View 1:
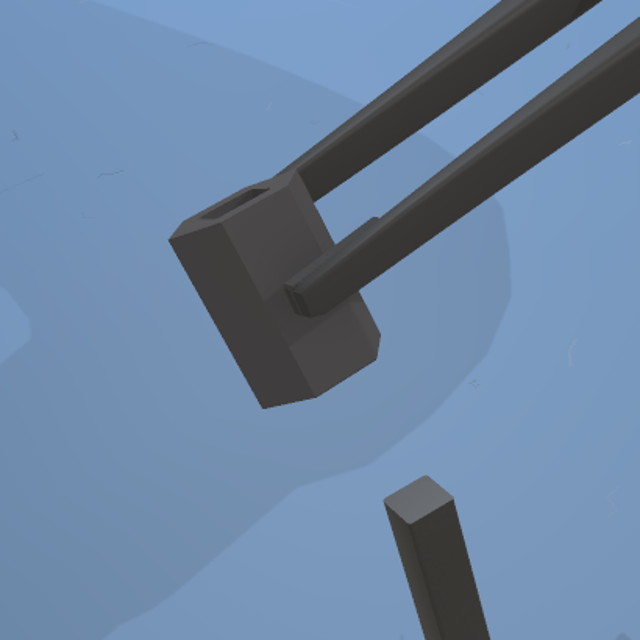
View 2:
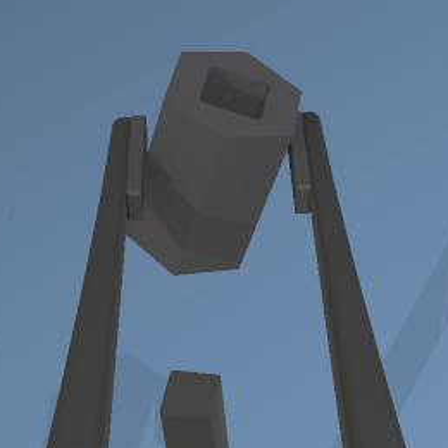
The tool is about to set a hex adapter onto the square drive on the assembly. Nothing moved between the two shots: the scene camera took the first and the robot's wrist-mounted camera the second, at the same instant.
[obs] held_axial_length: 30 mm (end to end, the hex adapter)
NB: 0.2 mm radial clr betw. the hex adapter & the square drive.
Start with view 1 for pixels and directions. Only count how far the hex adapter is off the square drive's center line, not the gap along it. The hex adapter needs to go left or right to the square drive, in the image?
Right
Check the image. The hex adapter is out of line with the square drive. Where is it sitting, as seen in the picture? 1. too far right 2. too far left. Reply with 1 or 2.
2
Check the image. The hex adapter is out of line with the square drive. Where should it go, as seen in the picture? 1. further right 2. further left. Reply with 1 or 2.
1
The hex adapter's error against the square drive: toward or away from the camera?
Toward
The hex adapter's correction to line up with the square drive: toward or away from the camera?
Away
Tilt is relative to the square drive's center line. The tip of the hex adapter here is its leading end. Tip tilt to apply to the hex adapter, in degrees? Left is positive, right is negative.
+11°
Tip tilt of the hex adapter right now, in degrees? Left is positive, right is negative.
-11°
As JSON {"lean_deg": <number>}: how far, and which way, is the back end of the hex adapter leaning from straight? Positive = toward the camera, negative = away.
{"lean_deg": -16}
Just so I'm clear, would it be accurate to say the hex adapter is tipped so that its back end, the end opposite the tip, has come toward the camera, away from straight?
No
